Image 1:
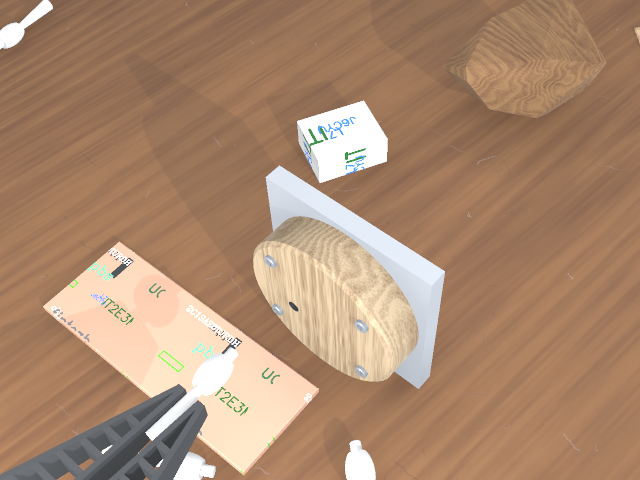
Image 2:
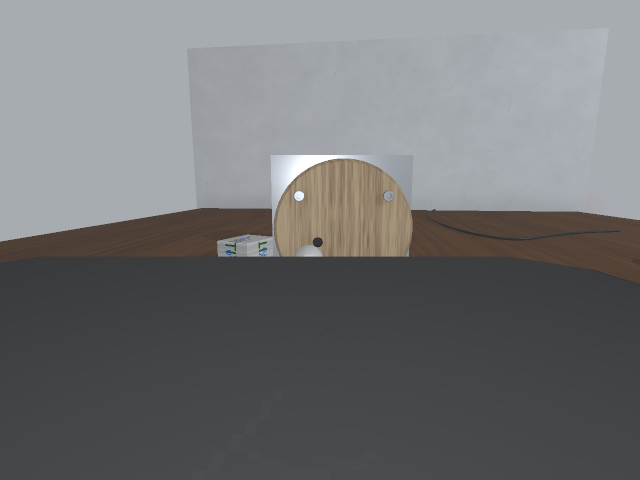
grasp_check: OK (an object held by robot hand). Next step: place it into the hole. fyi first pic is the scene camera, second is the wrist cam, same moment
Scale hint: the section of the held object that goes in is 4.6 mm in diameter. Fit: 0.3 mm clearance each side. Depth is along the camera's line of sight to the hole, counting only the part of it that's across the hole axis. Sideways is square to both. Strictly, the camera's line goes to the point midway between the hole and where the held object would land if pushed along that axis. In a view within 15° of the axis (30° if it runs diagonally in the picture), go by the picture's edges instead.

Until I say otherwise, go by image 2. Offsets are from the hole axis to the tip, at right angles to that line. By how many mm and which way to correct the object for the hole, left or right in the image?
4 mm right
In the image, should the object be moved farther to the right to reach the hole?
Yes
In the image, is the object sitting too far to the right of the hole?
No
